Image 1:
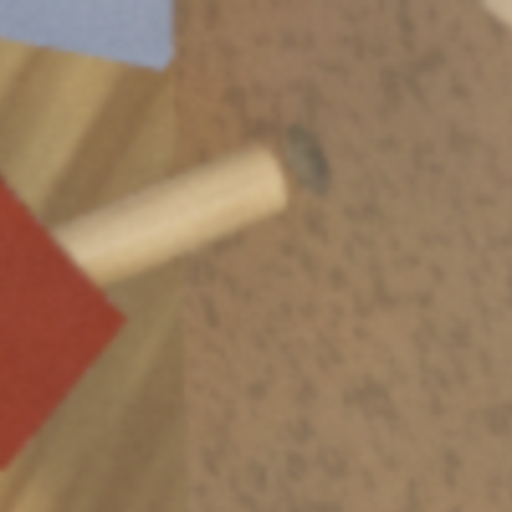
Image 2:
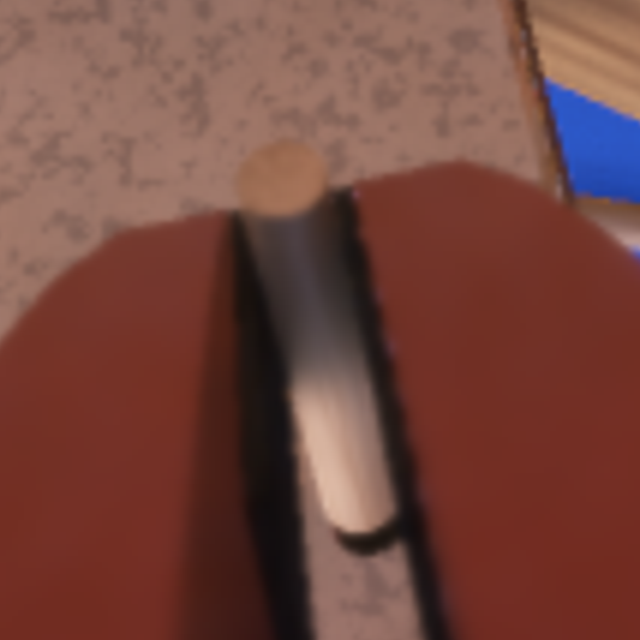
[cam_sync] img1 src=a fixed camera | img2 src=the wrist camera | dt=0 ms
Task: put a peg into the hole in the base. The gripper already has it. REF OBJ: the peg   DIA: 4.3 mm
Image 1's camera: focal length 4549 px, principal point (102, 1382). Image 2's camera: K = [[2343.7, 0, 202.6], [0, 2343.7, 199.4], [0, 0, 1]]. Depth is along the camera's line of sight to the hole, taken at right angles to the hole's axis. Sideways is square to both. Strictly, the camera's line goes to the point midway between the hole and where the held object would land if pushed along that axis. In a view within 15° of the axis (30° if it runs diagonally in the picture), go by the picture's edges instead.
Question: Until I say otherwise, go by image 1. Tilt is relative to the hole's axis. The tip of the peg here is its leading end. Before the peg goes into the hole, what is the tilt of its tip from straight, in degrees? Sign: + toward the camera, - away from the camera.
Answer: +6°
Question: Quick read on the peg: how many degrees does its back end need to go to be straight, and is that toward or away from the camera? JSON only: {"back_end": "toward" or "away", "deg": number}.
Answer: {"back_end": "toward", "deg": 6}
